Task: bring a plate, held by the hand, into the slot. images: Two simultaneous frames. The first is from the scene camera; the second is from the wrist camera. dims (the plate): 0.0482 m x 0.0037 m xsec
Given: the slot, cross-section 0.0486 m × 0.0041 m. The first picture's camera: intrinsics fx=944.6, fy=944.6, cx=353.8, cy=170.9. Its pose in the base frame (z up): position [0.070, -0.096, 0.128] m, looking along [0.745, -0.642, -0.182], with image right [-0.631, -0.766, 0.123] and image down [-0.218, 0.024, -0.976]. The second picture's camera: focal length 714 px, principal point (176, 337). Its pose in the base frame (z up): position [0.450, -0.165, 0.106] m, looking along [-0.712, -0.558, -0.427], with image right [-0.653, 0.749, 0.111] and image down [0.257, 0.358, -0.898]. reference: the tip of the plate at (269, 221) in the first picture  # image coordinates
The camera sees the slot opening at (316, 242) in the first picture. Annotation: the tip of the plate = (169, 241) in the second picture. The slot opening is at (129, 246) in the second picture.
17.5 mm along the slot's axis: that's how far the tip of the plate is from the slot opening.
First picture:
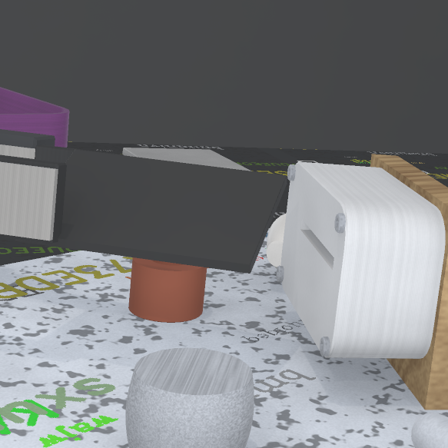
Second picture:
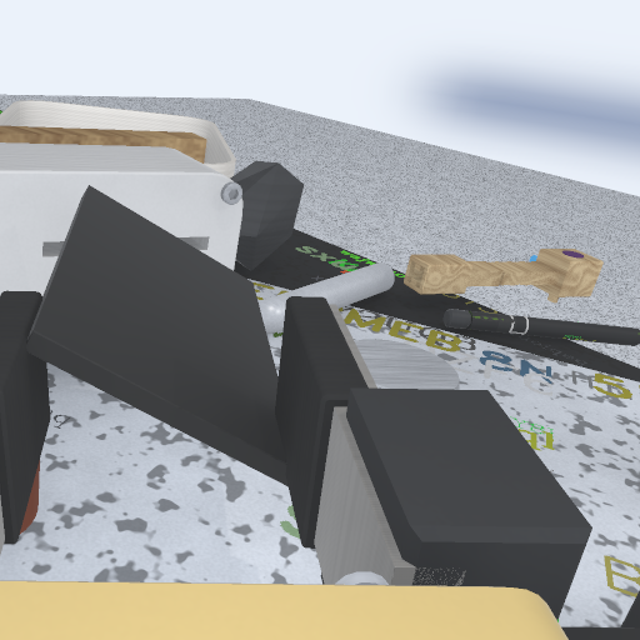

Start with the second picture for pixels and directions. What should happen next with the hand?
Tilt the plate's rear end 24 degrees to the right, pivoting on its tip. Turn it 25 degrees anticlockwise, as seen from its rear end. Move the plate 4.1 mm to the left and 6.9 mm toward the bottom of the picture. Then slide it straight in.
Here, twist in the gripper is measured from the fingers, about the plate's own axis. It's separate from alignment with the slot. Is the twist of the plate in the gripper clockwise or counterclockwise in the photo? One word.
clockwise
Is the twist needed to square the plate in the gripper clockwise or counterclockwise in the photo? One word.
counterclockwise
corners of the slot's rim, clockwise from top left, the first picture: (301, 218), (334, 257), (332, 270), (300, 229)
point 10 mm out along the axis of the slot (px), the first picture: (287, 241)
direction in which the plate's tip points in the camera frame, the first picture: [0.98, 0.12, -0.13]
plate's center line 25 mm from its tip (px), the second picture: (169, 279)
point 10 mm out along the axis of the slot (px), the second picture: (143, 258)
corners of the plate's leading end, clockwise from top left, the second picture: (89, 184), (252, 282), (244, 293), (81, 197)
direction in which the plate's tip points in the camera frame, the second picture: [-0.01, -0.46, 0.89]
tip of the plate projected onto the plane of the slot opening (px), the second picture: (143, 220)
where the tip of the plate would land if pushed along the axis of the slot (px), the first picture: (320, 224)
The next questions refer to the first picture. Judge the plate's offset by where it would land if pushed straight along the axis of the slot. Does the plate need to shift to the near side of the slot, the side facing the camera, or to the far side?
far
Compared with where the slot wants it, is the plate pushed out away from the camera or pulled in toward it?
Pulled in
